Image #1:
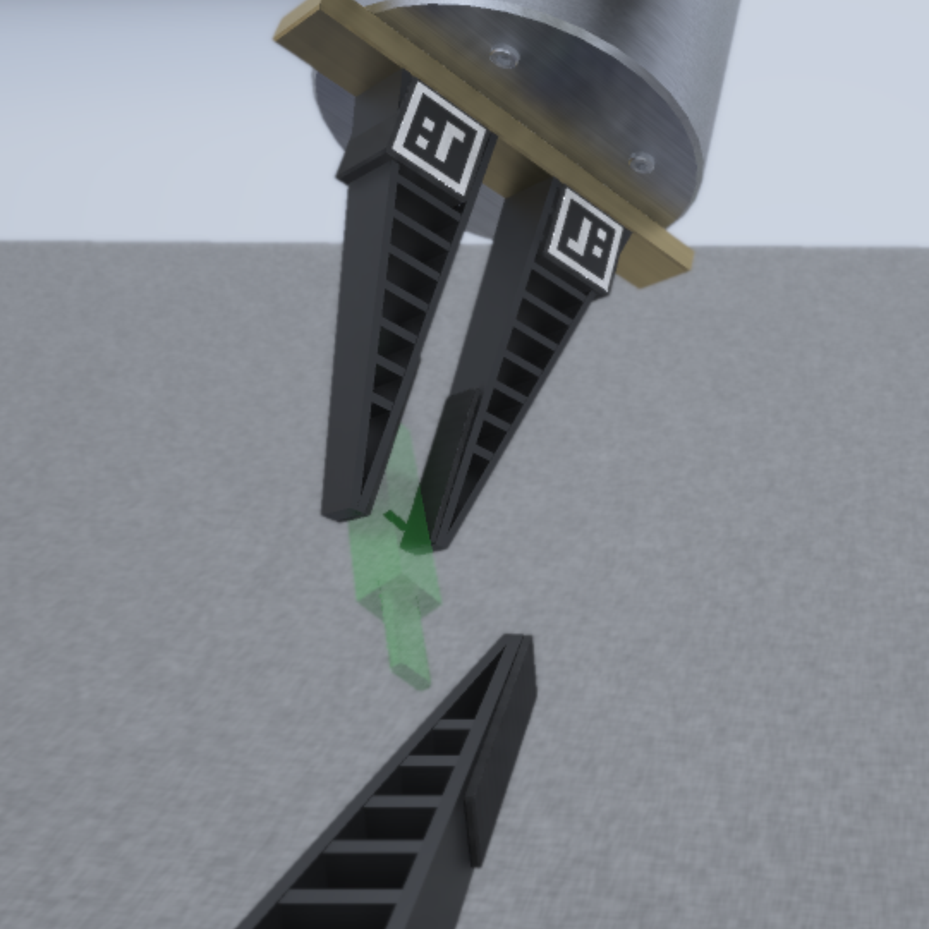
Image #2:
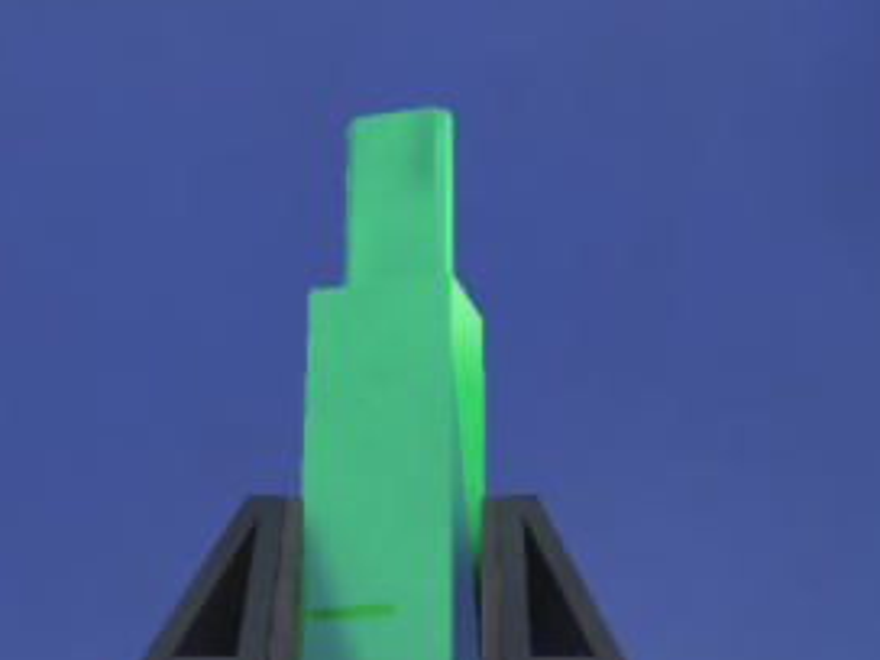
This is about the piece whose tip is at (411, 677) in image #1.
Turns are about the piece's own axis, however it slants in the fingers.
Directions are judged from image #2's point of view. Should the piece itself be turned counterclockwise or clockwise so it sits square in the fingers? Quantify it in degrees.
16 deg clockwise
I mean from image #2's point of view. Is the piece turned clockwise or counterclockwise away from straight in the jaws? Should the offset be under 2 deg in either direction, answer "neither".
counterclockwise
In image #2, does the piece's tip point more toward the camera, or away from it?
away
